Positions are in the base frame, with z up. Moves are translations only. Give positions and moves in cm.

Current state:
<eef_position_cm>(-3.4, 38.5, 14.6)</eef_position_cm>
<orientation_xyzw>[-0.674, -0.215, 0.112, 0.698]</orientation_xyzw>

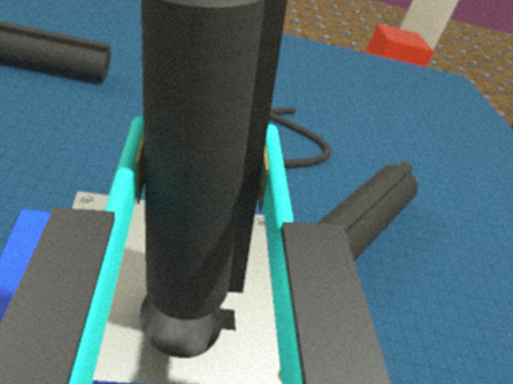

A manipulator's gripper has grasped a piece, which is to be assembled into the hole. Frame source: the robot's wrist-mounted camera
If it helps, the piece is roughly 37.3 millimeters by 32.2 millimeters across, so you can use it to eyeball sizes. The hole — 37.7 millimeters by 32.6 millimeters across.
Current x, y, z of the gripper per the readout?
(-3.4, 38.5, 14.6)
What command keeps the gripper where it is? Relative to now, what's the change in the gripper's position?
(0.0, 0.0, 0.0)
